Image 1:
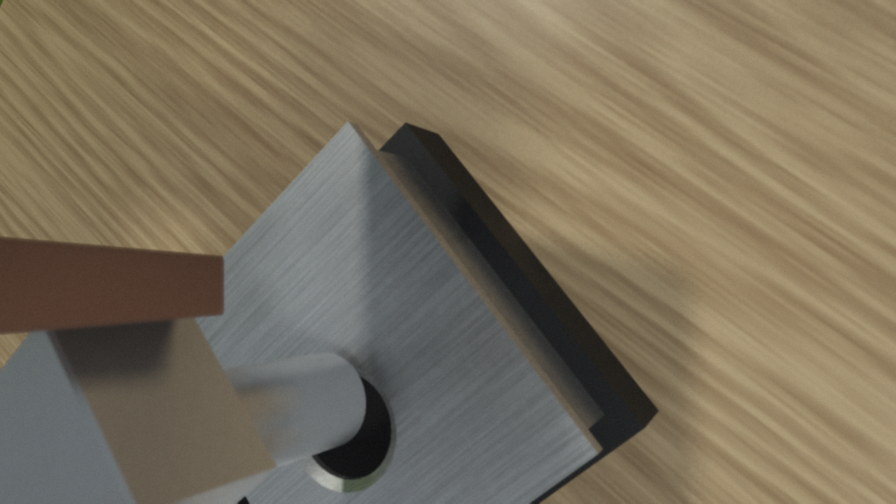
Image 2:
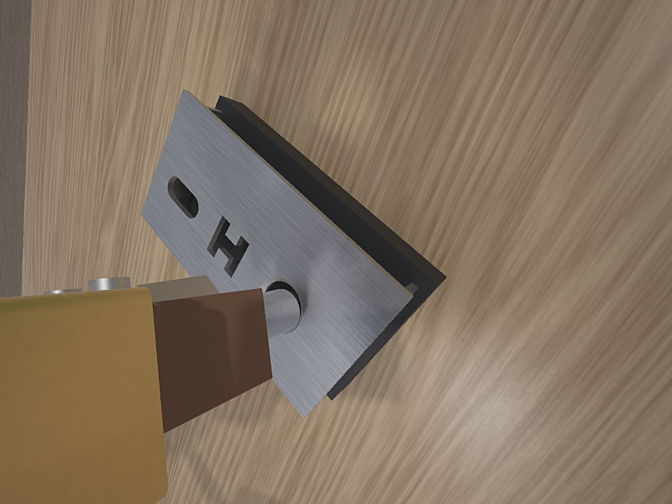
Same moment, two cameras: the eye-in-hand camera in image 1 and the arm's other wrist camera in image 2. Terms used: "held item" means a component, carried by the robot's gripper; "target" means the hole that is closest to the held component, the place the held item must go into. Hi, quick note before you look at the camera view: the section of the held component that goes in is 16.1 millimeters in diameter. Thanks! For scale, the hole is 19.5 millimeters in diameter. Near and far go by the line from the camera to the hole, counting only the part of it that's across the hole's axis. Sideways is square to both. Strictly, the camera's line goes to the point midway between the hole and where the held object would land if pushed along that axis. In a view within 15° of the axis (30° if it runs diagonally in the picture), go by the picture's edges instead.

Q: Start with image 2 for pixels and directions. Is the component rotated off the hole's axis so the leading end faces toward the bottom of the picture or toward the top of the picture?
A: Down

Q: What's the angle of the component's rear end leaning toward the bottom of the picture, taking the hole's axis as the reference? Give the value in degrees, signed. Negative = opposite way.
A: -2

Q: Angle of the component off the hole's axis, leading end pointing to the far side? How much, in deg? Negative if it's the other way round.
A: 2

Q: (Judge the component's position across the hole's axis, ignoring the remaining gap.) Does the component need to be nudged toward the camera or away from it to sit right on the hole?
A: Away from it

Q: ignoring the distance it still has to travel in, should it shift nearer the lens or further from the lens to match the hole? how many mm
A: further from the lens, 5.6 mm
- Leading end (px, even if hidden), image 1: (334, 397)
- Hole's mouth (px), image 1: (340, 427)
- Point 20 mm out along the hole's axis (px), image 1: (266, 455)
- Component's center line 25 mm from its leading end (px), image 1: (228, 424)
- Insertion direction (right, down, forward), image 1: [0.43, 0.00, 0.90]
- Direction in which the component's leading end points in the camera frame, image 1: [0.47, 0.03, 0.88]
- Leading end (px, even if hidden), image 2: (285, 308)
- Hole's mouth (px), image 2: (279, 305)
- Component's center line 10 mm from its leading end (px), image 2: (268, 314)
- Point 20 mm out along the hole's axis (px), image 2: (241, 320)
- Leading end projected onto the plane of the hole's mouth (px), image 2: (290, 306)
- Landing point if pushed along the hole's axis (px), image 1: (344, 394)
